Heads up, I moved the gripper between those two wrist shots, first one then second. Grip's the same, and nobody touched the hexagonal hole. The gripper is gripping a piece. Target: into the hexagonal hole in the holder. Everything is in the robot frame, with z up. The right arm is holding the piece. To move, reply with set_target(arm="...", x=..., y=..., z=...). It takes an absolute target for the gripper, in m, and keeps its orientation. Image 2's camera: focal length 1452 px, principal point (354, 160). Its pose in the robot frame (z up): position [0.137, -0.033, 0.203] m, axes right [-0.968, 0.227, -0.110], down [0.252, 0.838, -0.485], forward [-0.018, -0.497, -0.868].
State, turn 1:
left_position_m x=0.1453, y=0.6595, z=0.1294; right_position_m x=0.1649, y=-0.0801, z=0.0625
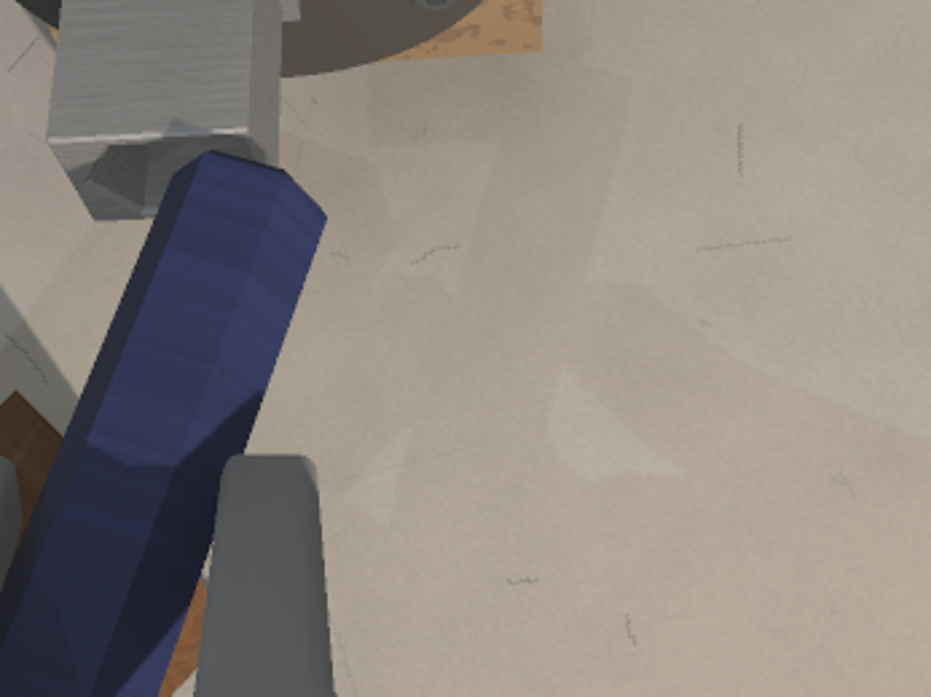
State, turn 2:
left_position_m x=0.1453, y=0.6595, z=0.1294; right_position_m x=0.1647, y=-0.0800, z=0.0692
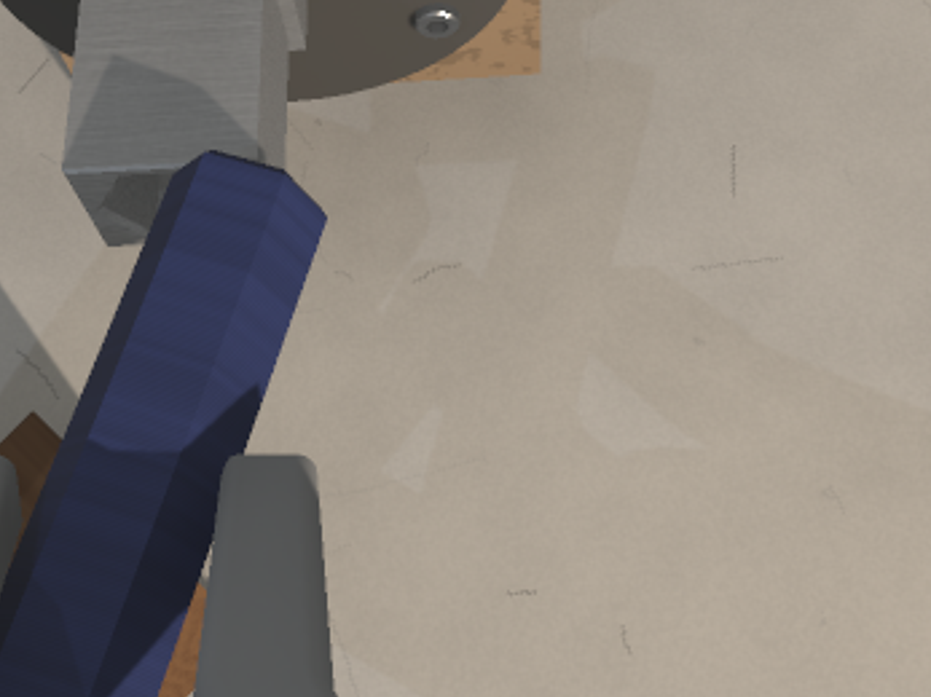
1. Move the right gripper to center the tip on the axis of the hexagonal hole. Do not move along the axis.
set_target(arm="right", x=0.1753, y=-0.0825, z=0.0576)

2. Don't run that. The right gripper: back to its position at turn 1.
set_target(arm="right", x=0.1649, y=-0.0801, z=0.0625)

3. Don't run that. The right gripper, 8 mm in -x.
set_target(arm="right", x=0.1567, y=-0.0800, z=0.0692)
